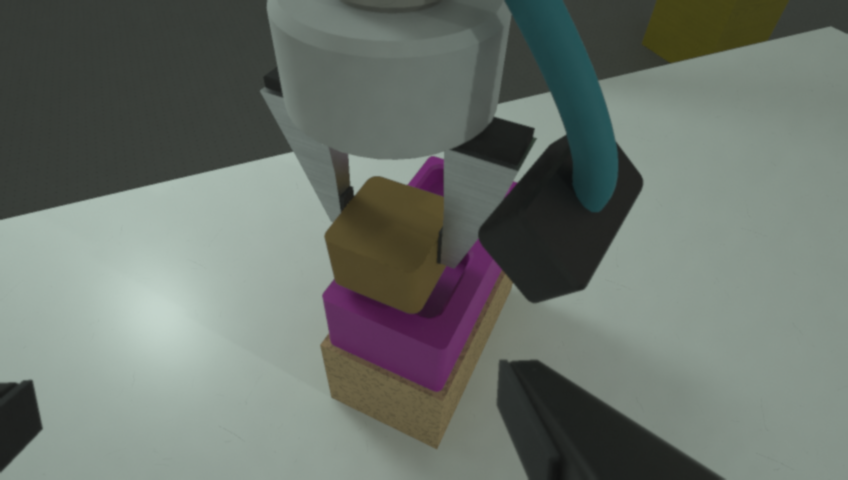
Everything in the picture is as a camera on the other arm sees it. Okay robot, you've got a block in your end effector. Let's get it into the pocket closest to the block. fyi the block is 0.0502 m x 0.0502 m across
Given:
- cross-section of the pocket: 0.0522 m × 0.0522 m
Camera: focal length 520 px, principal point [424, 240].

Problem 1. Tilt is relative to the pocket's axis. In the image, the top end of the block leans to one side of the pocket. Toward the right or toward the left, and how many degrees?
Toward the left, 2°
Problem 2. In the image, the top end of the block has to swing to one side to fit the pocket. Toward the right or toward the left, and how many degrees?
Toward the right, 2°
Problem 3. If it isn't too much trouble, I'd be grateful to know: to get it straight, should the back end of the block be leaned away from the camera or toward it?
Away
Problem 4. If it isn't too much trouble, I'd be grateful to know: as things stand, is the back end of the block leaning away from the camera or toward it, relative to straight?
Toward
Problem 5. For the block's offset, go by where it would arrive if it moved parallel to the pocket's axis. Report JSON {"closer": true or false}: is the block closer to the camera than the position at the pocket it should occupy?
{"closer": true}
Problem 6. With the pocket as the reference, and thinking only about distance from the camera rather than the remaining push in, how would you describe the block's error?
Closer to the camera than the target
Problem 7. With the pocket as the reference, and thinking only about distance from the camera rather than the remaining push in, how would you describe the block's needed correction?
Further from the camera
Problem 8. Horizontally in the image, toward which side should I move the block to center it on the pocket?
The right.
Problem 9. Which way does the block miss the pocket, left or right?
left
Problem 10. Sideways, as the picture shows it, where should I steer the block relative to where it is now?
Further right
